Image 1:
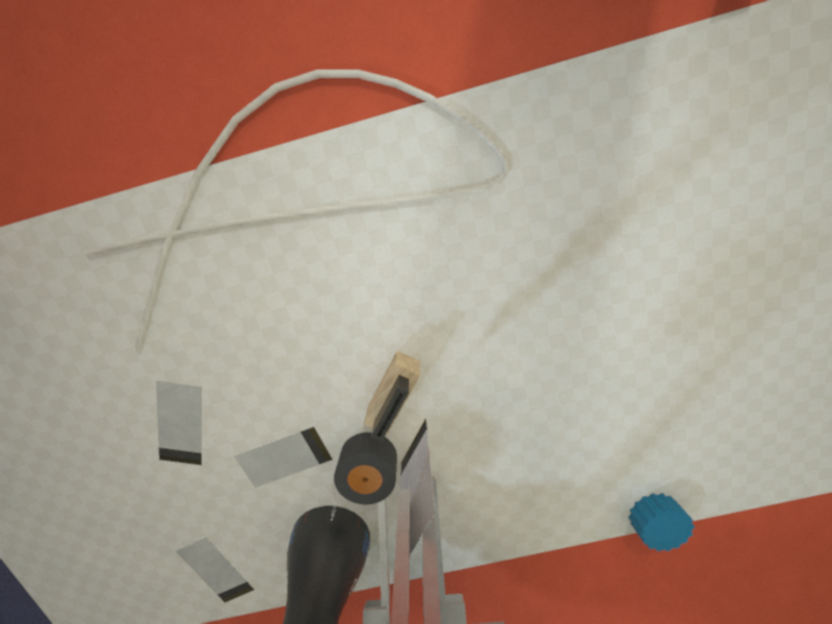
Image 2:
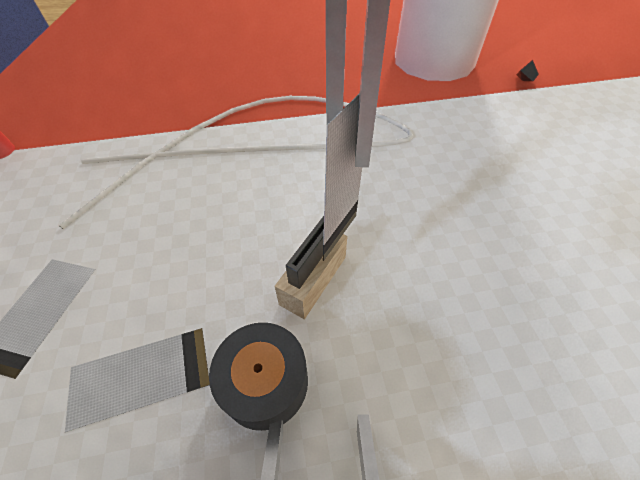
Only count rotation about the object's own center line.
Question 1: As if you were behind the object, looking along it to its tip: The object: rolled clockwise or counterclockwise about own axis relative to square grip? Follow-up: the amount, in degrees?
clockwise, 26 deg
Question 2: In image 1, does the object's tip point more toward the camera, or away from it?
away
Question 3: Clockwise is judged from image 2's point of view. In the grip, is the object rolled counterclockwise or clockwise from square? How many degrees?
clockwise, 26 deg
